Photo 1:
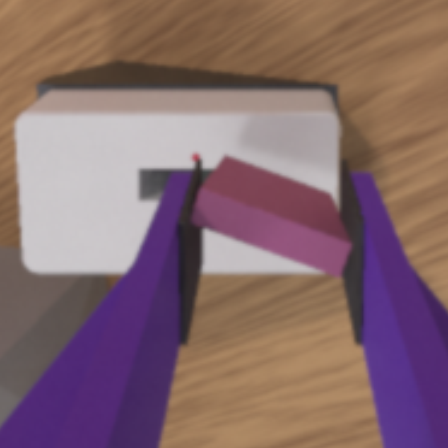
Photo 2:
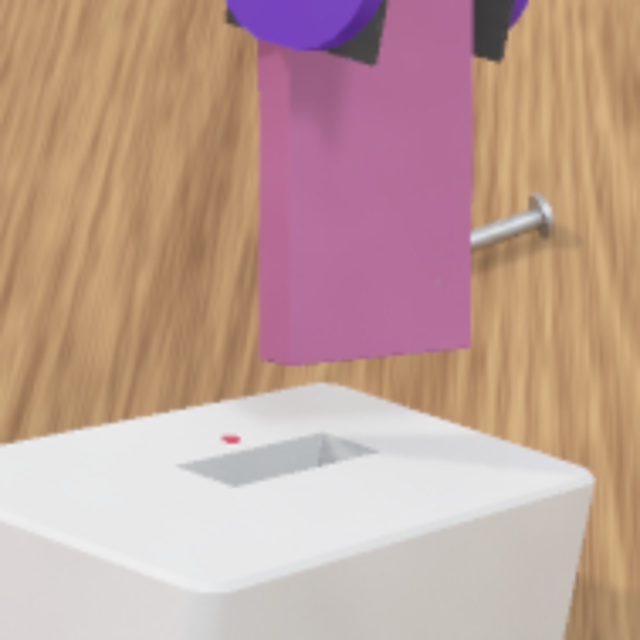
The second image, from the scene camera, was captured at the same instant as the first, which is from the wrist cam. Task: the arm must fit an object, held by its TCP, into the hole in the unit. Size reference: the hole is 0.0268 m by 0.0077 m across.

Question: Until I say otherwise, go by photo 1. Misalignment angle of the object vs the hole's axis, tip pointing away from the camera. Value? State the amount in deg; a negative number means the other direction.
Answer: 11
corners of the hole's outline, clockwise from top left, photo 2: x=173, y=465, x=323, y=431, x=381, y=451, x=234, y=487
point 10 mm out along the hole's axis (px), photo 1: x=192, y=199
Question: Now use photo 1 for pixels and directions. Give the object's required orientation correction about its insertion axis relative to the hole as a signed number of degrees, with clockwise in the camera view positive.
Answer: -20°
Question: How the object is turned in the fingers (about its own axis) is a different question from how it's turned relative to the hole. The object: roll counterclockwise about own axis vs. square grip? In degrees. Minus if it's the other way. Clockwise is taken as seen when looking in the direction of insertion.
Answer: -20
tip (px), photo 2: x=367, y=354
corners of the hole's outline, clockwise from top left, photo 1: x=137, y=168, x=254, y=168, x=254, y=201, x=138, y=201
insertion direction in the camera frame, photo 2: [-0.22, 0.95, 0.22]
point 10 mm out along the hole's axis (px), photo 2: x=296, y=369
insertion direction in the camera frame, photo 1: [0.00, -0.18, 0.98]
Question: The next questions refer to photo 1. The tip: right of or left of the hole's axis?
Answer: right
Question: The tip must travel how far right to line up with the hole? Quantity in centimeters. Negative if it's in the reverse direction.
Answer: -1.72
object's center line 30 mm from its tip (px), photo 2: x=367, y=86
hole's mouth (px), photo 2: x=281, y=458
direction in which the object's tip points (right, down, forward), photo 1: [0.01, 0.01, 1.00]
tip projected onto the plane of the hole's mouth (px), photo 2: x=353, y=429
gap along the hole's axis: 0.89 cm
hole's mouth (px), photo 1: x=196, y=185
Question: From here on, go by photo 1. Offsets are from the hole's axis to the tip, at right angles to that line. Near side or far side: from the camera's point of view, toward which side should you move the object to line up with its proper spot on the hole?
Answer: Far side
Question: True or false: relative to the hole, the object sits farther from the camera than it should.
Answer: False
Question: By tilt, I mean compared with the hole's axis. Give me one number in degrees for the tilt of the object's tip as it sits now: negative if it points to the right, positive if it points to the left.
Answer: -2°
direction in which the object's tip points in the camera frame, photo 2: [-0.03, 0.99, 0.16]
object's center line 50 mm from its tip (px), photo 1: x=271, y=224
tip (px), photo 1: x=273, y=185
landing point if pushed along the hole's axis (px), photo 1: x=273, y=173
